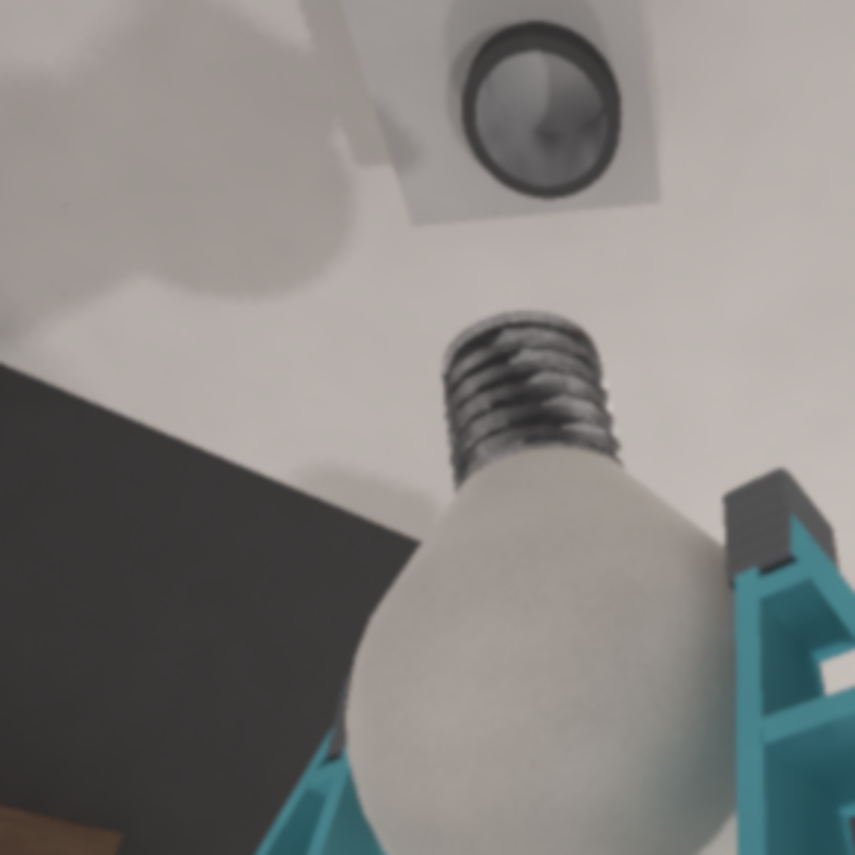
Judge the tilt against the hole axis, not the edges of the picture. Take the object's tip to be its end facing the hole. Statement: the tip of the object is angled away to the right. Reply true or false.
false
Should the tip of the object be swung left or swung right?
It should be swung right.
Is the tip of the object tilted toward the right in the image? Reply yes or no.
no
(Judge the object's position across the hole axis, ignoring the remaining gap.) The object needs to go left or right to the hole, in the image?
Left
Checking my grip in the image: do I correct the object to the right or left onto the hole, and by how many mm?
Left, 3.5 mm
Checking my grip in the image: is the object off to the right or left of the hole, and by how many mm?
Right, 3.5 mm
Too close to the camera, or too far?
Too far.
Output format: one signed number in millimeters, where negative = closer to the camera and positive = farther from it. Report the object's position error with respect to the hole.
2.2
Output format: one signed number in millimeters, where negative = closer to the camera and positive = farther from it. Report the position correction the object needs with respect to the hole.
-2.2
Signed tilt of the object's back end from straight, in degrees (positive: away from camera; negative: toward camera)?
+11°
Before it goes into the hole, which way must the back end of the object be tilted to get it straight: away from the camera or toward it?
The back end must be tilted 11° toward the camera.
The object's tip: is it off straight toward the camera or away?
Toward, by 11°.
